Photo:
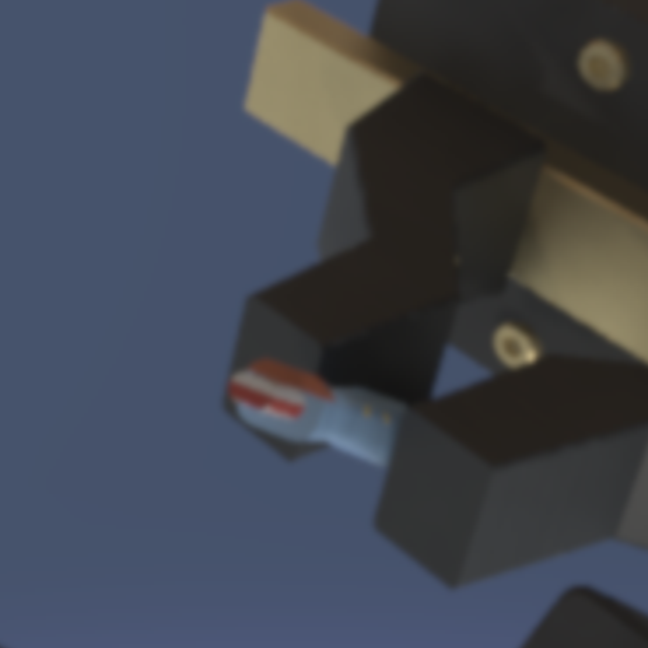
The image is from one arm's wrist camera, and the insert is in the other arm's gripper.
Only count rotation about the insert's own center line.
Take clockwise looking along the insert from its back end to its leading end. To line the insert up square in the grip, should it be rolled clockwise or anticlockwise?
anticlockwise
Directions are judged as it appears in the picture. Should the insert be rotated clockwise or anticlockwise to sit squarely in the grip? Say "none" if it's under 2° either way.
clockwise
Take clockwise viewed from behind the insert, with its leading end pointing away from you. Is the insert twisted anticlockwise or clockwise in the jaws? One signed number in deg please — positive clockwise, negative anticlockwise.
15
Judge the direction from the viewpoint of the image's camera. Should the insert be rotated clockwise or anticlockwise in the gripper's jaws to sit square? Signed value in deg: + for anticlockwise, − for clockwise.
-15
